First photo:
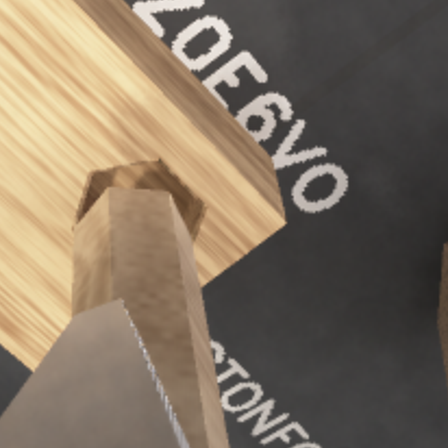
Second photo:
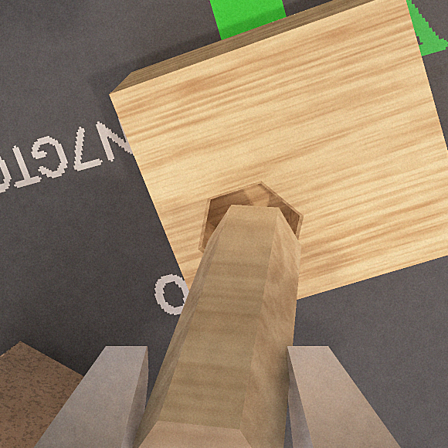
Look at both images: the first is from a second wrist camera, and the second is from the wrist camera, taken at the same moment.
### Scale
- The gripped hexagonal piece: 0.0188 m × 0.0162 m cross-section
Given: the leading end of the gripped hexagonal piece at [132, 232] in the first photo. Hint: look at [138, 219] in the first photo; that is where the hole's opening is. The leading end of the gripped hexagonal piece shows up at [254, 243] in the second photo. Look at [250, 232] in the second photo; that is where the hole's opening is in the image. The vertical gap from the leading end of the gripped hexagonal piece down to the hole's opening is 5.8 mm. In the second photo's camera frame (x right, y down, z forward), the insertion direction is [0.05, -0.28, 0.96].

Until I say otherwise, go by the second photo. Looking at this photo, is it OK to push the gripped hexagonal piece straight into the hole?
No. Swing the gripped hexagonal piece's back end 6.8° right and 3.4° toward the camera, pivoting on its tip. Turn it 19.7° counterclockwise, as seen from its back end. Then slide it straight in.
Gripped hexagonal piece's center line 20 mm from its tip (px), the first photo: [139, 312]
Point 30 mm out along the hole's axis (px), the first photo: [126, 324]
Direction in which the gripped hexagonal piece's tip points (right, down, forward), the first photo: [-0.06, -0.47, 0.88]
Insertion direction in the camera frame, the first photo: [0.04, -0.40, 0.91]
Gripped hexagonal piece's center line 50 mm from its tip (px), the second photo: [213, 420]
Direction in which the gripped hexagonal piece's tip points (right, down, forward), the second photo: [0.16, -0.34, 0.93]
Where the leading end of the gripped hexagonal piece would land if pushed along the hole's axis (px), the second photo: [254, 231]
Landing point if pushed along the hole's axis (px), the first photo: [135, 215]
